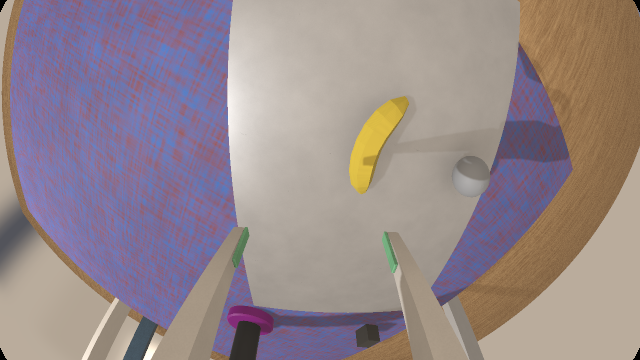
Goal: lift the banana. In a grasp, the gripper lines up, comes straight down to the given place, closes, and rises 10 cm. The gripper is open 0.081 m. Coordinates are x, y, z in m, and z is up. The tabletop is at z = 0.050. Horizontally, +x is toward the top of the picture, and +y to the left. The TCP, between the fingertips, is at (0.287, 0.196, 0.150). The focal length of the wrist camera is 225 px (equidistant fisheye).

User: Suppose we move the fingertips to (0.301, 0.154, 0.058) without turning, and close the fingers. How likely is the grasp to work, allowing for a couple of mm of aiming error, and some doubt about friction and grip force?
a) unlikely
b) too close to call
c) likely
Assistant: c

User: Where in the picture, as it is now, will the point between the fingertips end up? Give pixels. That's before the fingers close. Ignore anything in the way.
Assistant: (363, 156)

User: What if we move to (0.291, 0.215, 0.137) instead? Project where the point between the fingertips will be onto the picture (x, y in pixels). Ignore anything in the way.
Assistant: (286, 215)

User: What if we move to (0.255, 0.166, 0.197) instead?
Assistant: (370, 329)

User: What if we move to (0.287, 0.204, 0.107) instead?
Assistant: (306, 196)

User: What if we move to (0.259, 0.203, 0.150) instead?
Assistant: (306, 266)

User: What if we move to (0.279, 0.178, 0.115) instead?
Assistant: (340, 212)

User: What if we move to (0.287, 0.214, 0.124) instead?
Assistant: (290, 209)

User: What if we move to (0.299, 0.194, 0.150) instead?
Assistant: (320, 219)

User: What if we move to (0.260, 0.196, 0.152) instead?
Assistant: (316, 267)
